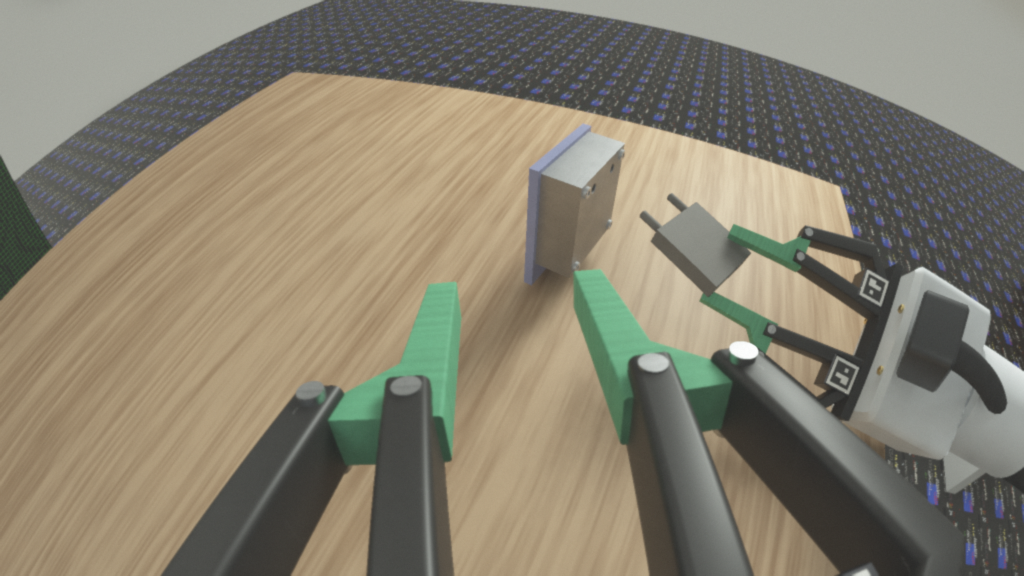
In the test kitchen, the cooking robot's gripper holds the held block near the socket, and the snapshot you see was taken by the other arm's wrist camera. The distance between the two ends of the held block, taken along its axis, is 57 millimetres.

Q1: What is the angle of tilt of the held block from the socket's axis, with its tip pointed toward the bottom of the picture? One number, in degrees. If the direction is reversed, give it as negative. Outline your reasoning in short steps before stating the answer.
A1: Tip at (655, 204)
50 mm back along its center line: (721, 265)
If it were straight, that would be at (738, 238)
The difference has a component of 31.5 px toward the bottom of the picture
At about 1.85 px/mm, that's 31.5 / 1.85 = 17.0 mm
Its back end leans asin(17.0 / 50) = 20° that way, so its tip points toward the top of the picture
Final answer: -20
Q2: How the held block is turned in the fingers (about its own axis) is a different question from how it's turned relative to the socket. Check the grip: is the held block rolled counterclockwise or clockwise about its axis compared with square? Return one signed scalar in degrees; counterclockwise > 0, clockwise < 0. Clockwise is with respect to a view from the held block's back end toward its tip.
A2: -31
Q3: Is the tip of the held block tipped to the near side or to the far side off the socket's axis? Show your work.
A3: If it were straight, the held block would be seen about 81° from end-on
It's seen about 75° from end-on
Its back end leans 81 - 75 = 6° to the near side, so its tip points to the far side
Final answer: far side
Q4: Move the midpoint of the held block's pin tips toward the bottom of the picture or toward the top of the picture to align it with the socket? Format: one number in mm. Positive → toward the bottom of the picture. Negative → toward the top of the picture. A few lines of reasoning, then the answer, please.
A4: Tip at (655, 204), socket at (603, 177)
Gap along the axis ≈ 32.7 mm
Pushed straight in, it lands at (603, 184)
Its miss has a component of 6.2 px toward the bottom of the picture
Scale that way ≈ 1.73 px/mm
Offset = 6.2 / 1.73 = 3.6 mm
Final answer: -3.6
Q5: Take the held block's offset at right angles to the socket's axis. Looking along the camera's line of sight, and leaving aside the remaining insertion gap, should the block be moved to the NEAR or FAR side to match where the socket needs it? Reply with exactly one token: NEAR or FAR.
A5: NEAR
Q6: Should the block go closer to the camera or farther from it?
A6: Closer
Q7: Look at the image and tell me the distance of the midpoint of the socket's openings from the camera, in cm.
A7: 27.5 cm
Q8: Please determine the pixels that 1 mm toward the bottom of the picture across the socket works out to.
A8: 1.7
